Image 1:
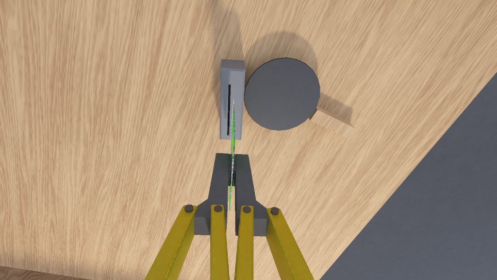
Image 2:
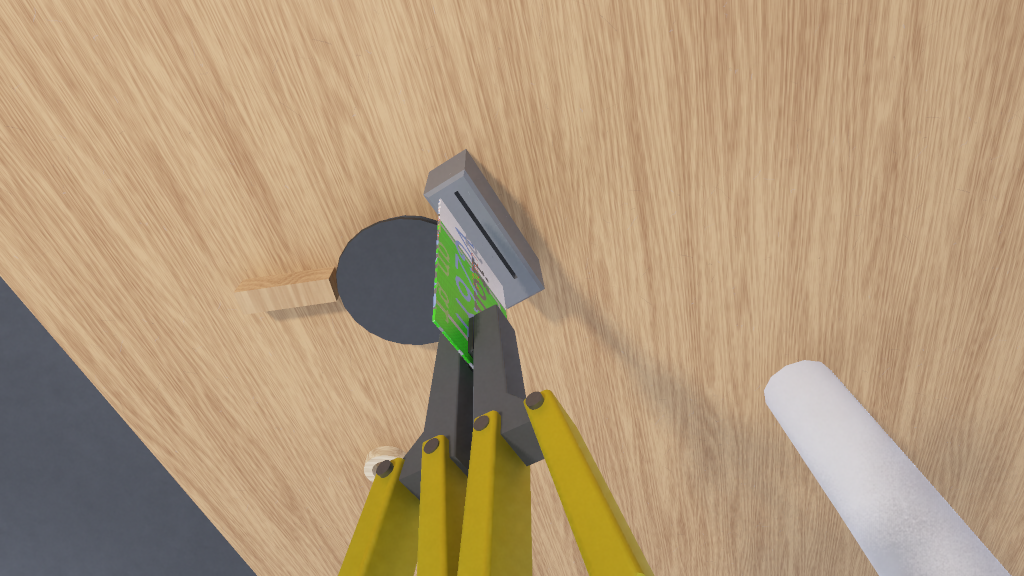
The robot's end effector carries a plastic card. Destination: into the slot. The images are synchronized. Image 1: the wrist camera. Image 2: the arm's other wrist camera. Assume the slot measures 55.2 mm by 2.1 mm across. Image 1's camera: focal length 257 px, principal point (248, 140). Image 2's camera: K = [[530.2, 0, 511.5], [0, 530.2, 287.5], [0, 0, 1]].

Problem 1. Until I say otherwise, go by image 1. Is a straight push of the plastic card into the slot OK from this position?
Not yet. Tilt the plastic card's tail end 4.2° farther from the camera, pivoting on its tip. Shift the plastic card 3.2 mm left and 7.7 mm closer to the camera. Then push it straight in.
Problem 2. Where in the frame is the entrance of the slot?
(228, 111)
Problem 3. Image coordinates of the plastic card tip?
(231, 126)
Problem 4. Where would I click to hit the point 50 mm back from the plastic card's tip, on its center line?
(231, 152)
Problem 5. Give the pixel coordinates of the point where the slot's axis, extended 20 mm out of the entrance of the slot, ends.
(228, 120)
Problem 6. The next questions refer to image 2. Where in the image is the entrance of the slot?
(487, 237)
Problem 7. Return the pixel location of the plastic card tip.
(472, 245)
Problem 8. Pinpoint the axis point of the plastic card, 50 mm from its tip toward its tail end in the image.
(476, 310)
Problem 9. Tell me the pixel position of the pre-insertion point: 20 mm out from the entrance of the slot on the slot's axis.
(487, 255)
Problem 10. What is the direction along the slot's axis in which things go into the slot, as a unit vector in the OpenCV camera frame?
[-0.05, -0.51, 0.86]
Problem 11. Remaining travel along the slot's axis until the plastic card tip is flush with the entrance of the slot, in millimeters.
18.7 mm
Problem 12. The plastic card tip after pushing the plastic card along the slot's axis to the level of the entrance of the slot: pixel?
(473, 228)
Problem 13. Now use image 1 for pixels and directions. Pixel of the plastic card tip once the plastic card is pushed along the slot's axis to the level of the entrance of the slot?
(231, 118)
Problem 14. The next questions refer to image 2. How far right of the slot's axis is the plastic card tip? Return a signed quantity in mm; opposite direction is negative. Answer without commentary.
-6.9
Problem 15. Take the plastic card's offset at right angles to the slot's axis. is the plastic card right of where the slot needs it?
no
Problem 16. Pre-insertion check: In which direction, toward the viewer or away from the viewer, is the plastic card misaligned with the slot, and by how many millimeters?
Toward the viewer, 4.7 mm
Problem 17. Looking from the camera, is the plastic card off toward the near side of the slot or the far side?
Near side
